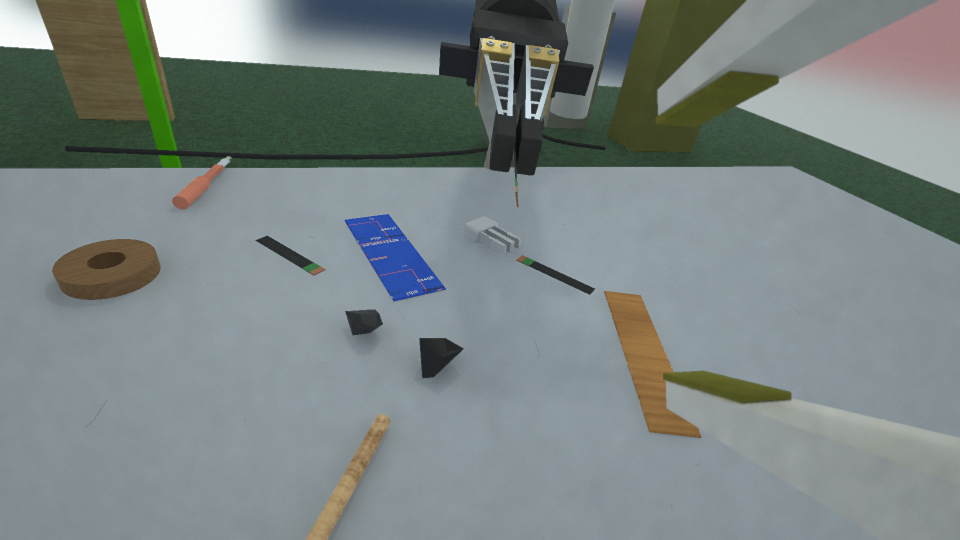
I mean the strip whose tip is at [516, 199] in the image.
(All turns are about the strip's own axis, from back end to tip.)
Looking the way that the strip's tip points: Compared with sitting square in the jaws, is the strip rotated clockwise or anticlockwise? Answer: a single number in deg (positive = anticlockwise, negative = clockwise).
-16
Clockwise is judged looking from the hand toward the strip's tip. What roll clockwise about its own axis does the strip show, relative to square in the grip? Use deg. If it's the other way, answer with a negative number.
16
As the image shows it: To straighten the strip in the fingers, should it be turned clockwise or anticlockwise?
Clockwise
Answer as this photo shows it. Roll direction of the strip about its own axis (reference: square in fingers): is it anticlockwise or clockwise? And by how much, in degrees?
Anticlockwise, 16°
